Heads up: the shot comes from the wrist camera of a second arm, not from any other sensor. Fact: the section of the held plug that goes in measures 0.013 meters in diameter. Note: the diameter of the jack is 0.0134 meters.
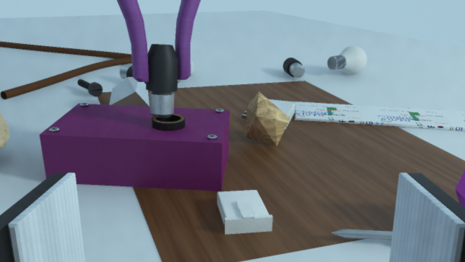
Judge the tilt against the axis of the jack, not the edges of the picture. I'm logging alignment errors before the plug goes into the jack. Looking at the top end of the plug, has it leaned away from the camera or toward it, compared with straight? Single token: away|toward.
away
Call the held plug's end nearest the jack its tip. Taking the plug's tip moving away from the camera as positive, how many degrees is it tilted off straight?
-7°
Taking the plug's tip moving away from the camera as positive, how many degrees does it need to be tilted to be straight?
7°
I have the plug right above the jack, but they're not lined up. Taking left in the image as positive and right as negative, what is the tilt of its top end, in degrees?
-3°
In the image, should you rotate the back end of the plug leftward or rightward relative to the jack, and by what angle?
Leftward, 3°
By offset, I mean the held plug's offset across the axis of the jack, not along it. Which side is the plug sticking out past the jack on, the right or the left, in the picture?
left
